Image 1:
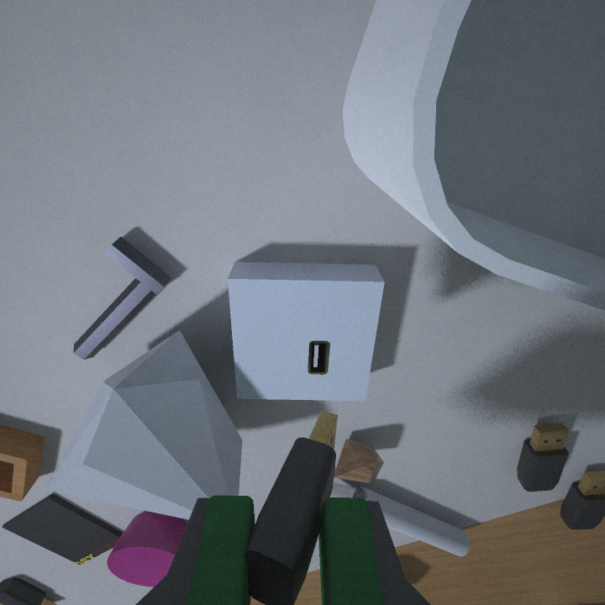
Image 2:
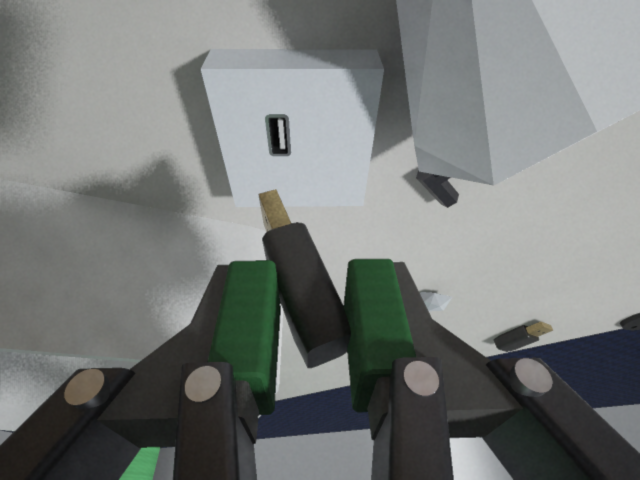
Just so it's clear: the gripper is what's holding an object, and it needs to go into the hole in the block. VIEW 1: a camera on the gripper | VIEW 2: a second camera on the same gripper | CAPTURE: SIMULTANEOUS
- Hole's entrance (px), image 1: (318, 358)
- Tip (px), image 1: (327, 429)
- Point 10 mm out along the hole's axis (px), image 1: (320, 377)
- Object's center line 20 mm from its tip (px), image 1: (303, 493)
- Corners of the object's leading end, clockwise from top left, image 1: (321, 409), (338, 414), (334, 449), (318, 444)
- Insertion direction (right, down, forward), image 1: [0.00, -0.47, 0.88]
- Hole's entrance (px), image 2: (278, 136)
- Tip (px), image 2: (269, 207)
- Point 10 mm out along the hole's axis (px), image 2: (276, 155)
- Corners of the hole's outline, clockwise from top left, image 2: (268, 117), (285, 117), (288, 153), (272, 153)
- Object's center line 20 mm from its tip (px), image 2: (296, 273)
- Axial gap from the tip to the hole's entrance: 31.1 mm
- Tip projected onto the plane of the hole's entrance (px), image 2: (277, 137)
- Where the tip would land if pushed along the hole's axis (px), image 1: (320, 357)
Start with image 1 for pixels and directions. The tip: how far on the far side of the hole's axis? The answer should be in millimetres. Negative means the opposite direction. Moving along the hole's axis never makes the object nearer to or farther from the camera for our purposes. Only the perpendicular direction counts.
-0.4
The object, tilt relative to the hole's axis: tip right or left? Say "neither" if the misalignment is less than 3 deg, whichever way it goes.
Right
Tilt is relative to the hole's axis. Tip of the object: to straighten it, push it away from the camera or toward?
Toward
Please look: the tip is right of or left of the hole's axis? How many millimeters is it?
0.6 mm right
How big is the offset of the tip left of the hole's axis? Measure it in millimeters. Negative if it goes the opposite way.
-0.6
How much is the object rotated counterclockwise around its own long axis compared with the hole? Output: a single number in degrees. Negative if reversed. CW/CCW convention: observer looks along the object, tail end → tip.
0
